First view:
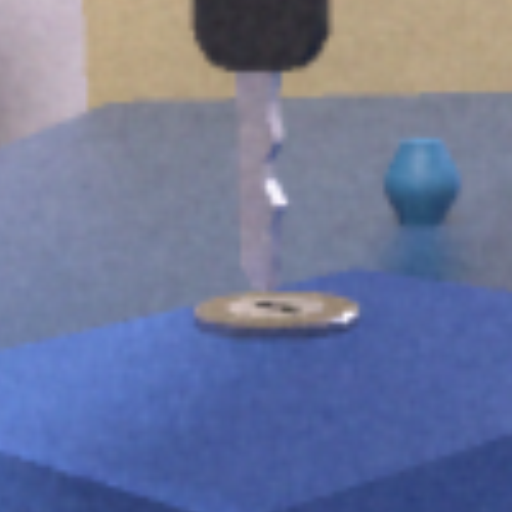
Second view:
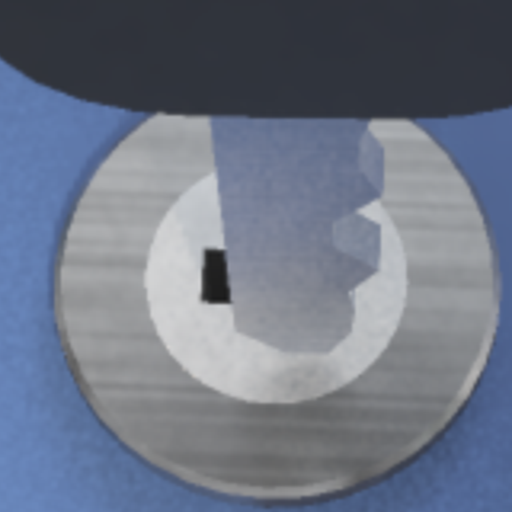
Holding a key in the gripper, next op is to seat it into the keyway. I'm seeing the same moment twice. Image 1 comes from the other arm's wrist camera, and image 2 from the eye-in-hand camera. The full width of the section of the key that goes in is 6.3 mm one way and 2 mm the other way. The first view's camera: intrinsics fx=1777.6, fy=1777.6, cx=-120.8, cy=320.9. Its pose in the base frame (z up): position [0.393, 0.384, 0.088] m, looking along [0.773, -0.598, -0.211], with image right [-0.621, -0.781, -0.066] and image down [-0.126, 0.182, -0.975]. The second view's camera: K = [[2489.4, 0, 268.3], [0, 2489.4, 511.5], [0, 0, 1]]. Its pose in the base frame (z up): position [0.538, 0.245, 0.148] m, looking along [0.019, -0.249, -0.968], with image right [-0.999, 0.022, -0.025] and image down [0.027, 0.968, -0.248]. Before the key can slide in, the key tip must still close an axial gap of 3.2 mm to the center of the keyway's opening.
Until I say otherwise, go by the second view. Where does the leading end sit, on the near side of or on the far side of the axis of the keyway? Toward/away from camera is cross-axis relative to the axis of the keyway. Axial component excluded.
near side
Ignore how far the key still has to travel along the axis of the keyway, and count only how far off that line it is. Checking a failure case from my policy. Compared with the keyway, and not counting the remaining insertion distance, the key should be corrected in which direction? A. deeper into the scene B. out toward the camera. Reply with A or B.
A
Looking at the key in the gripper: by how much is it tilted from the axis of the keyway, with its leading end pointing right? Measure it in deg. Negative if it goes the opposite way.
0.0
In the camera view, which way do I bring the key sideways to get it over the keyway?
To the left
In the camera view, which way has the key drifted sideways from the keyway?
To the right
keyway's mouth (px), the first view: (275, 307)
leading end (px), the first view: (264, 289)
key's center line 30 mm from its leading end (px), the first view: (259, 52)
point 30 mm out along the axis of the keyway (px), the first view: (271, 74)
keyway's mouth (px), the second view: (276, 278)
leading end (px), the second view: (307, 332)
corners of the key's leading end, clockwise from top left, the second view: (287, 311), (328, 312), (327, 353), (285, 353)
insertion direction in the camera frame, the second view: [0.02, 0.25, 0.97]
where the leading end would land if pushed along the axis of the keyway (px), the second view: (307, 354)
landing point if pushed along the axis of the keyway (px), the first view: (265, 313)
